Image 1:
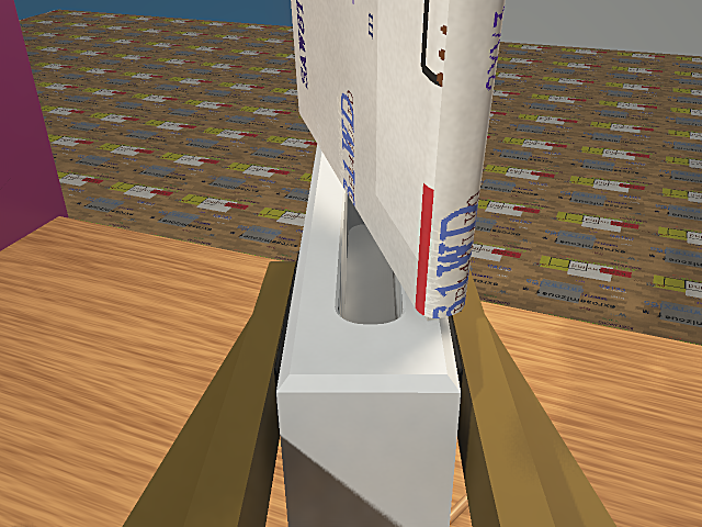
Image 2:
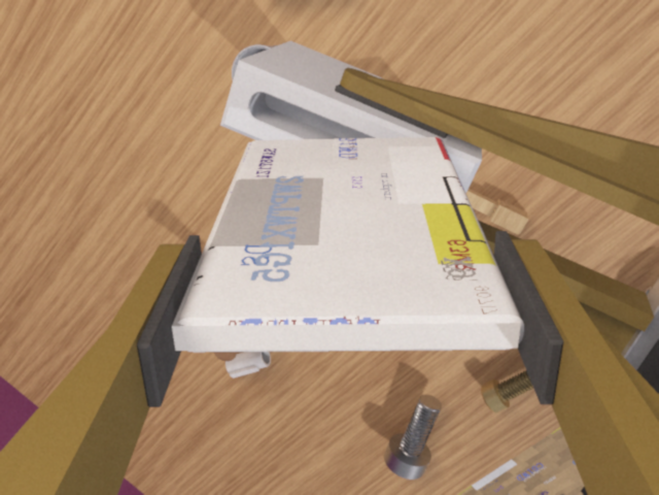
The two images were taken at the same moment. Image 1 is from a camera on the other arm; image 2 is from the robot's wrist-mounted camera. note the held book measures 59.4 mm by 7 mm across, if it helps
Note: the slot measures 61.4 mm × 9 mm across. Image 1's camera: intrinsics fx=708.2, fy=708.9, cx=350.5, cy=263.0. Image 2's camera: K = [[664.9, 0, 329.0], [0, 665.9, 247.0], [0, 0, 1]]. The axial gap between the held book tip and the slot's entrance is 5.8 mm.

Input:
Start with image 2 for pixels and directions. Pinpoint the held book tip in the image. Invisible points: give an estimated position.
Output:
(345, 148)
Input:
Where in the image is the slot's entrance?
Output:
(339, 139)
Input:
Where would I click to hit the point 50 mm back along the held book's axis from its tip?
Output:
(346, 214)
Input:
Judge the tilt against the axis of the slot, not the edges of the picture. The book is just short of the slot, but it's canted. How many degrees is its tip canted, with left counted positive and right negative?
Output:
+11°
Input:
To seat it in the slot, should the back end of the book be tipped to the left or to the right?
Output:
left
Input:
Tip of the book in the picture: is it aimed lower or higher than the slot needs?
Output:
higher
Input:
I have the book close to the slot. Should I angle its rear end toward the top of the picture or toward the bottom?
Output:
Top
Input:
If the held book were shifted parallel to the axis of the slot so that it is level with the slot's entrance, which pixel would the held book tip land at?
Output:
(349, 144)
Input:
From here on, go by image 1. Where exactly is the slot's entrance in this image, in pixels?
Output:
(369, 217)
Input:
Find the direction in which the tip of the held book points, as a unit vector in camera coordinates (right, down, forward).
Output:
[0.01, 0.74, 0.67]
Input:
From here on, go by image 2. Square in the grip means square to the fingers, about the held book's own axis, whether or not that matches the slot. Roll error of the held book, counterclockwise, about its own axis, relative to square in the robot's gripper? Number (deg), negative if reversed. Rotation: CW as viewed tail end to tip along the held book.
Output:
0
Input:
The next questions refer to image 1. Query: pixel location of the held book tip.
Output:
(368, 195)
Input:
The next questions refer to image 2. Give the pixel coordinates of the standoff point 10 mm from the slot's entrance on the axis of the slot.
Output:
(333, 147)
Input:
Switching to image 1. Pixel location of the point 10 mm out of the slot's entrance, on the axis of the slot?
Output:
(369, 162)
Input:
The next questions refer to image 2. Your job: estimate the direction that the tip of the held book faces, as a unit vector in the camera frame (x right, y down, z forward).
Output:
[0.02, -0.45, 0.89]
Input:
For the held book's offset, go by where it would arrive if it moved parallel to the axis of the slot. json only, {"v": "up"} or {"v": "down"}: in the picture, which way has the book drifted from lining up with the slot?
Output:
{"v": "down"}
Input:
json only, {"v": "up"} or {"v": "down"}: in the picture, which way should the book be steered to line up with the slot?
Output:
{"v": "up"}
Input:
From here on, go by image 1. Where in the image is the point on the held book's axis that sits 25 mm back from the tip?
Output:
(368, 49)
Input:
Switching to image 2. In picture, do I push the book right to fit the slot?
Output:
No
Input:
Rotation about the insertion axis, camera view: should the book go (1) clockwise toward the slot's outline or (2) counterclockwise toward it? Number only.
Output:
1
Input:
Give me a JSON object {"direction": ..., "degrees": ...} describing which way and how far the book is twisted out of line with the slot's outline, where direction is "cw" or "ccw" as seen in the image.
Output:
{"direction": "ccw", "degrees": 21}
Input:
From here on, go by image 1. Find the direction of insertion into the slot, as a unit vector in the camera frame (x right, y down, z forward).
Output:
[0.01, 0.86, 0.51]
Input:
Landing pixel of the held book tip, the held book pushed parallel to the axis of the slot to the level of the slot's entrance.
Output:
(368, 226)
